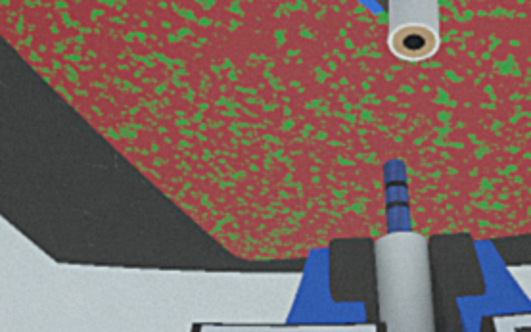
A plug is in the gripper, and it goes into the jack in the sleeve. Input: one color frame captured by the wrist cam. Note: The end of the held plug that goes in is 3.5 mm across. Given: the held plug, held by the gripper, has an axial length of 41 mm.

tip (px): (394, 163)
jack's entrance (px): (414, 42)
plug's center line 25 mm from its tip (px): (405, 318)
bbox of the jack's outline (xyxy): [402, 33, 425, 50]
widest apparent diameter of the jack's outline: 23 px
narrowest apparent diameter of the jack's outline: 17 px
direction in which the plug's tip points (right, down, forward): [0.02, -0.71, 0.71]
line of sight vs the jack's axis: 43°
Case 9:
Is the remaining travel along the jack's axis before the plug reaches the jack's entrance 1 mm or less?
no
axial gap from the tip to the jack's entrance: 27.4 mm
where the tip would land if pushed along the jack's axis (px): (397, 38)
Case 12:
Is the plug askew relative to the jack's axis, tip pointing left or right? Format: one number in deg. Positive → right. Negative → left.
-6
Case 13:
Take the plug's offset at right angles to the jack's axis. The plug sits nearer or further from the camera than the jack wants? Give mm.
Nearer, 0.9 mm.
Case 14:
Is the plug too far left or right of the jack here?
left
